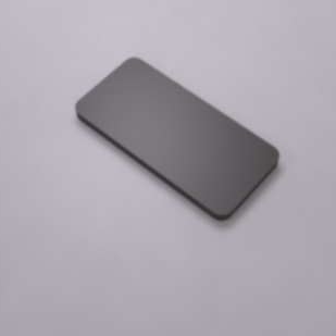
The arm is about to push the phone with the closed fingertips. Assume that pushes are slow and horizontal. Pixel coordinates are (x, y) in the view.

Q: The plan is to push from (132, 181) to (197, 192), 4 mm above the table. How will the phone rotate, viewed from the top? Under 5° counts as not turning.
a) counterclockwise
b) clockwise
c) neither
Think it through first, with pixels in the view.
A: In the view, it goes mostly right.
The center of mass is at (174, 133).
The push's line passes below the center of mass.
Pushing right, below the center of mass, turns it counterclockwise.
Answer: a
